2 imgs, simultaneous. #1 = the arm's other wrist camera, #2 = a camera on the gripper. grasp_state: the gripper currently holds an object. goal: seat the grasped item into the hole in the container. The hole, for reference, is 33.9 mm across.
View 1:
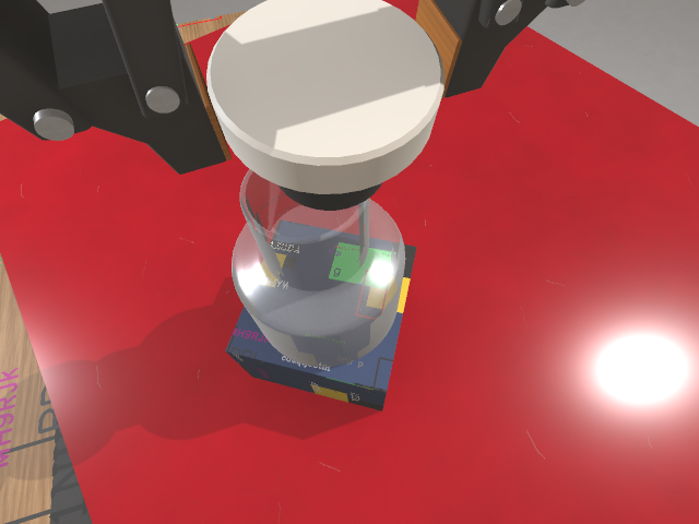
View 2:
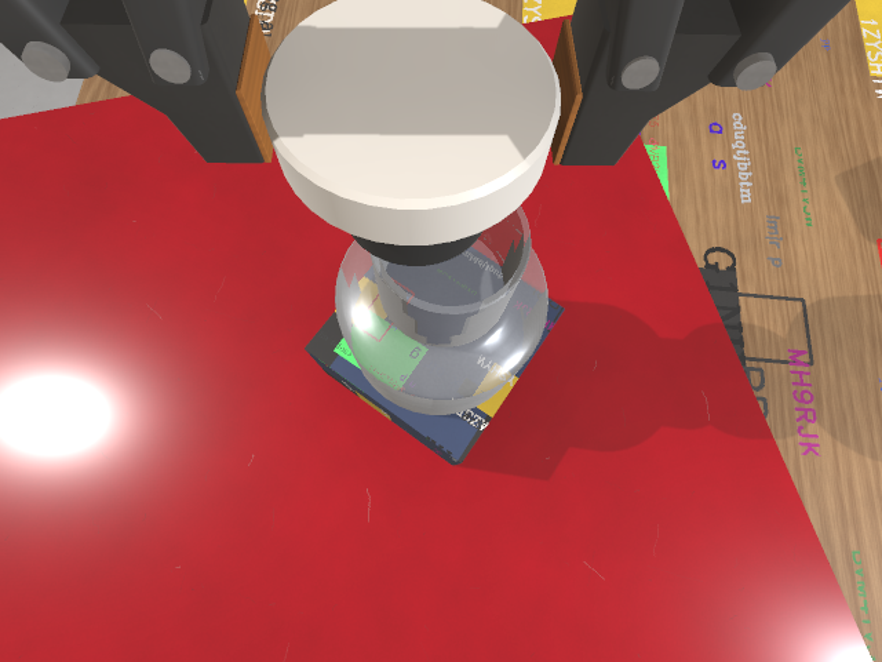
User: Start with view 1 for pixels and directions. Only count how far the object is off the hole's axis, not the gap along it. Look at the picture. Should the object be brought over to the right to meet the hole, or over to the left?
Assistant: left
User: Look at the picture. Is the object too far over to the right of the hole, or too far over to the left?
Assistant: right
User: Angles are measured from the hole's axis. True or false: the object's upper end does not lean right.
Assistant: false
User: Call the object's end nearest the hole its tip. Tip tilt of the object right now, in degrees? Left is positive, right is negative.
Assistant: +2°
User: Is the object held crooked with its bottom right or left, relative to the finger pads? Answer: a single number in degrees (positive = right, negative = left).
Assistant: 0
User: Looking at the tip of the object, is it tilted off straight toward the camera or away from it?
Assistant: Away
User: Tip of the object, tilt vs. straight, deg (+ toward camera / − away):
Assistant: -7°
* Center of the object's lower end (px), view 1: [329, 159]
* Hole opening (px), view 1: [304, 187]
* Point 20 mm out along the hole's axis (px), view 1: [293, 134]
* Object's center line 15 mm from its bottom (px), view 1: [328, 118]
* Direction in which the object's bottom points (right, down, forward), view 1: [-0.03, 0.39, 0.92]
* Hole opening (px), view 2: [450, 235]
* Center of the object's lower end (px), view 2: [416, 201]
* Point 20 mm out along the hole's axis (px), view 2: [457, 188]
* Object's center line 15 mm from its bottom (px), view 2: [414, 150]
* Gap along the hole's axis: 10.5 mm
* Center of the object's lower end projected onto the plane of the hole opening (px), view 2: [416, 225]
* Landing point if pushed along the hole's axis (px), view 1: [332, 185]
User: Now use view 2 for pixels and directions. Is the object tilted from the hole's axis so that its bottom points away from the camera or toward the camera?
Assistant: Toward
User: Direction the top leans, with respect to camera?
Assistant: Away from the camera.
